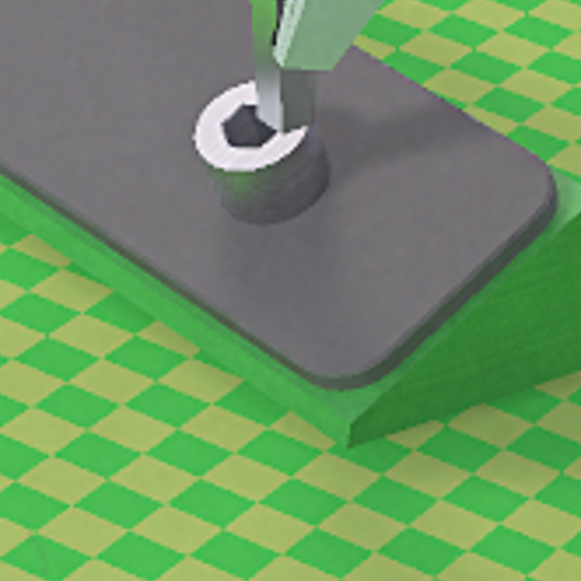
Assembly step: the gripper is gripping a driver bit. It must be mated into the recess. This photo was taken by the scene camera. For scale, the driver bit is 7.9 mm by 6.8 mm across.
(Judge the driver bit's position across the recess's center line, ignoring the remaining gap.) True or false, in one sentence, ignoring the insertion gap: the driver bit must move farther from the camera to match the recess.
True, it must move farther from the camera.
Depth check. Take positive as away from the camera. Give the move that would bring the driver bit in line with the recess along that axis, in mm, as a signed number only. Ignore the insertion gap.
+3
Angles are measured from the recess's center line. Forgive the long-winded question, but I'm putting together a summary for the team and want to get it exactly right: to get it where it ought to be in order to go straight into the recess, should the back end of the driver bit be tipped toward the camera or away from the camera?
Away
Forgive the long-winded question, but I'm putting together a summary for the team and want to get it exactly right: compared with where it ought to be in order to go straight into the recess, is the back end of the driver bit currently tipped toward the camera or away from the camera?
Toward
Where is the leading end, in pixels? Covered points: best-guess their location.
(287, 109)
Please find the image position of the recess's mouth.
(252, 125)
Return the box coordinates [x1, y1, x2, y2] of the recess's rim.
[222, 103, 281, 147]
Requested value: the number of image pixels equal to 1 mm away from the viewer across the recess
5.6
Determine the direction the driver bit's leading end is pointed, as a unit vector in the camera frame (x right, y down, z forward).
[0.07, 0.54, 0.84]
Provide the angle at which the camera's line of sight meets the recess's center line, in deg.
45.3
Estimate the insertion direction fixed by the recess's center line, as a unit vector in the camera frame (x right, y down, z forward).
[0.30, 0.71, 0.63]
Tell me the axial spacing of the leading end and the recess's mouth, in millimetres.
4
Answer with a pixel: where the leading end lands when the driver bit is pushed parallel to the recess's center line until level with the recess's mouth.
(295, 128)
